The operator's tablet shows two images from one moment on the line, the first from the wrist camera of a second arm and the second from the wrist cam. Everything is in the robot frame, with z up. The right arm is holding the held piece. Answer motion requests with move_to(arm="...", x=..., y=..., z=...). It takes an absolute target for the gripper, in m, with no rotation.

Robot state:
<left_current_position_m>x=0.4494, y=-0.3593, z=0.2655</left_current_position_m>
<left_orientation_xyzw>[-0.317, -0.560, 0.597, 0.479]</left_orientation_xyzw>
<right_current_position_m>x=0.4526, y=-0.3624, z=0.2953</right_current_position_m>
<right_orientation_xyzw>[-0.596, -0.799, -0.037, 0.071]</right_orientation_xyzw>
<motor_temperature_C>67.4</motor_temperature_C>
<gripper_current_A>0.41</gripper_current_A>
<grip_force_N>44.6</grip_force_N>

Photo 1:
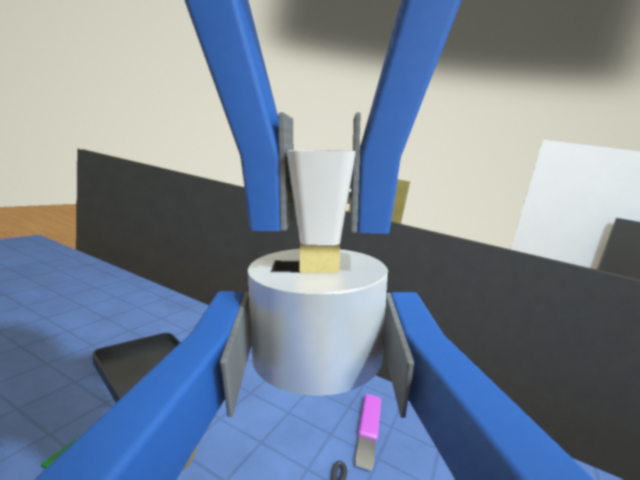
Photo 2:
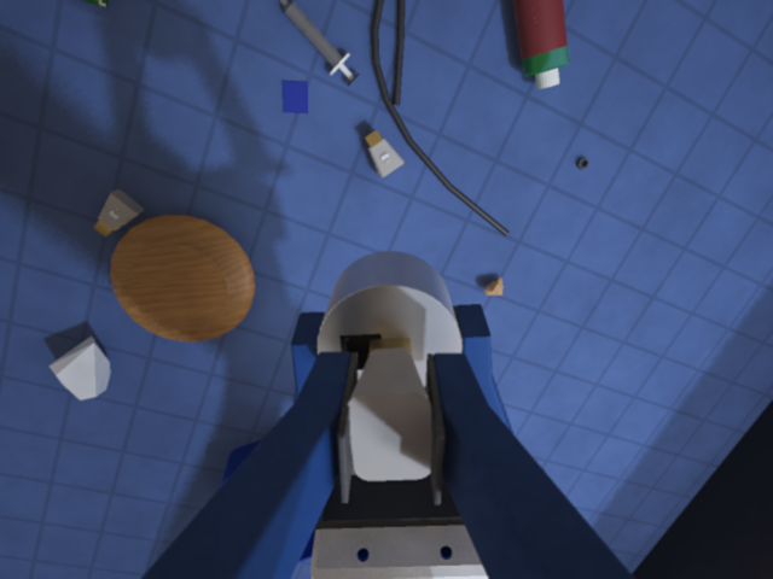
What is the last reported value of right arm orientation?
[-0.596, -0.799, -0.037, 0.071]
